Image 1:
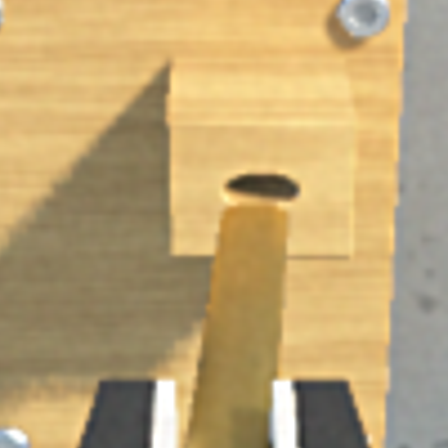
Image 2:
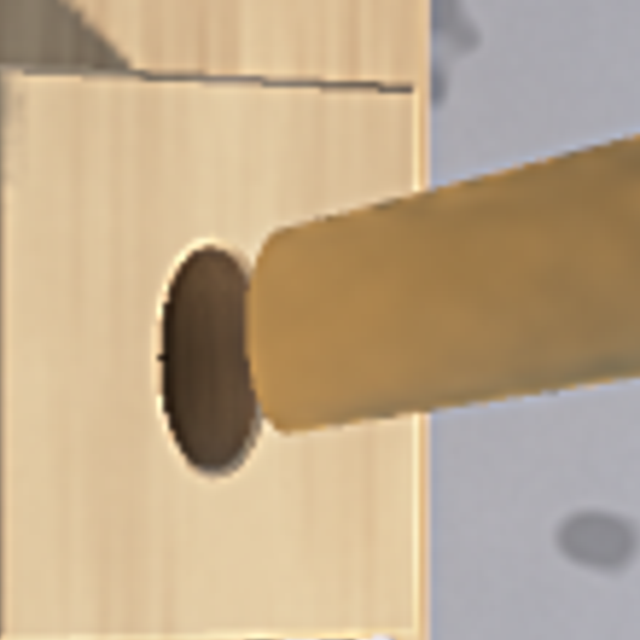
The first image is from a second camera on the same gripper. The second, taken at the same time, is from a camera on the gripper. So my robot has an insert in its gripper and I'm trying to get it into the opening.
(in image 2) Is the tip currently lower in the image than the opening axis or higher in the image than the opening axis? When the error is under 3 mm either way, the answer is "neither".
neither
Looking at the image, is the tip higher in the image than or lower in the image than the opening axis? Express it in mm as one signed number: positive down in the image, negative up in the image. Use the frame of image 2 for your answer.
-0.8
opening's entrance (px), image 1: [261, 191]
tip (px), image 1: [255, 215]
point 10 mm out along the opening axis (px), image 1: [262, 222]
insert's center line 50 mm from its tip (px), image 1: [233, 414]
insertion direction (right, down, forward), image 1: [0.00, -0.45, 0.89]
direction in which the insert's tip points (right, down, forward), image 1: [0.06, -0.44, 0.89]
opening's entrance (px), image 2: [213, 358]
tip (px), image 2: [284, 332]
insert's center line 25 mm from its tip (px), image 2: [566, 271]
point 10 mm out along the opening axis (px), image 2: [306, 352]
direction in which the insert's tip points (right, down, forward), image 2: [-0.55, 0.06, 0.83]
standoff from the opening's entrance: 7.7 mm
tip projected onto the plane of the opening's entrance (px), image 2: [212, 336]
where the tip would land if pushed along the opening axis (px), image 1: [254, 191]
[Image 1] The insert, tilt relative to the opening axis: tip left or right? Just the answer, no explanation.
right
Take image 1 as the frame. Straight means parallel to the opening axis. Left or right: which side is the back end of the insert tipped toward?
Left
